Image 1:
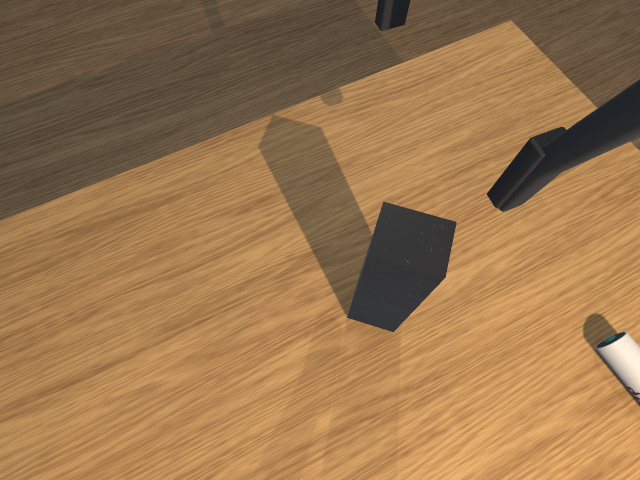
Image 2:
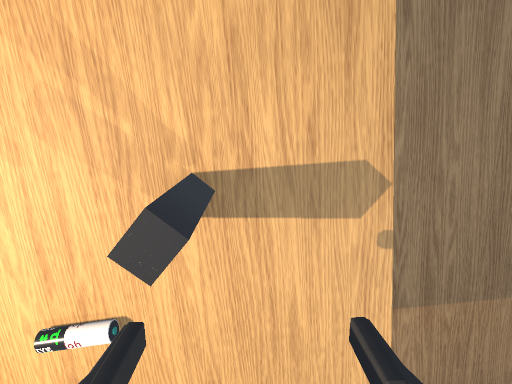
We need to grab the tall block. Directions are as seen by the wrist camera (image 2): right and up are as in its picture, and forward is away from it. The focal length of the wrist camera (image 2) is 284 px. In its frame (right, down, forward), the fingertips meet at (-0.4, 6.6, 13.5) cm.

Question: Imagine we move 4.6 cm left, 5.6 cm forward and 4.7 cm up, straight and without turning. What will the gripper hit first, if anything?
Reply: Nothing
